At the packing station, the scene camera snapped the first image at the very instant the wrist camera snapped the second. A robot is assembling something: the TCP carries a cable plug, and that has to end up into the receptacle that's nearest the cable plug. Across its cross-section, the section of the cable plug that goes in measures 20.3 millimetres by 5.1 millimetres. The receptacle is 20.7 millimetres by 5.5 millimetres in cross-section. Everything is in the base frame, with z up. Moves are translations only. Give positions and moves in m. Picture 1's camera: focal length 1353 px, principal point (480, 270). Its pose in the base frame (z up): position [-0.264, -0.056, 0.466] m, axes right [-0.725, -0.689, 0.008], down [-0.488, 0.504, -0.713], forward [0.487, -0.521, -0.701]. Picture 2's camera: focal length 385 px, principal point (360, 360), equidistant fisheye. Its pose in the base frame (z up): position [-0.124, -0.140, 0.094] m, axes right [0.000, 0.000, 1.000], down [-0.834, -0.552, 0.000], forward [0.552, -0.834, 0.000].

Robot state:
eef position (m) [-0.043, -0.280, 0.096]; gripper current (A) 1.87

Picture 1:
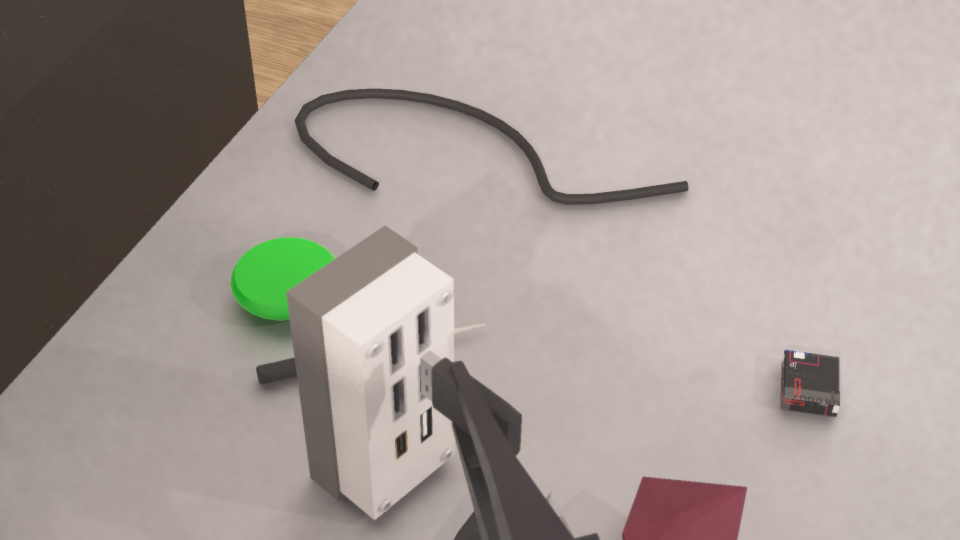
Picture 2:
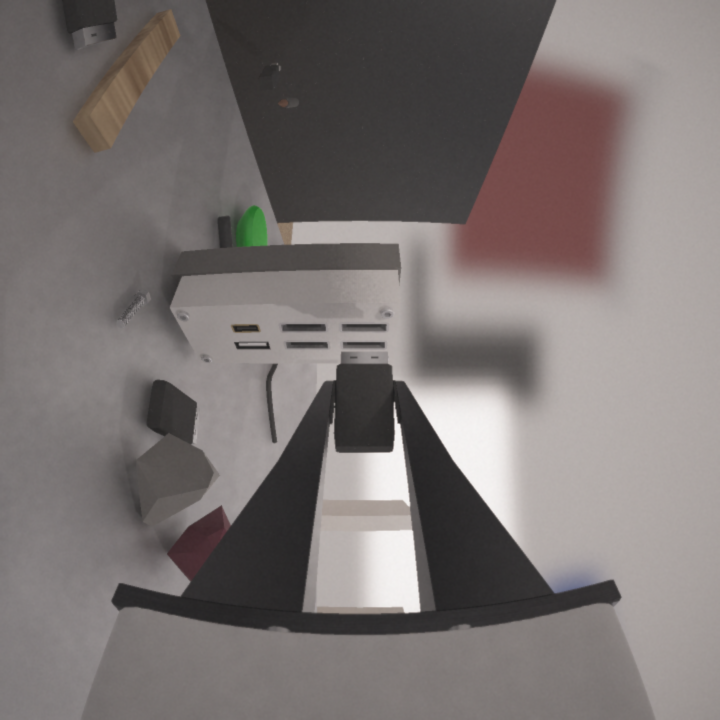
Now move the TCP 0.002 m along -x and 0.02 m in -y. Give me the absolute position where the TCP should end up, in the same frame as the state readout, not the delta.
[-0.045, -0.300, 0.096]
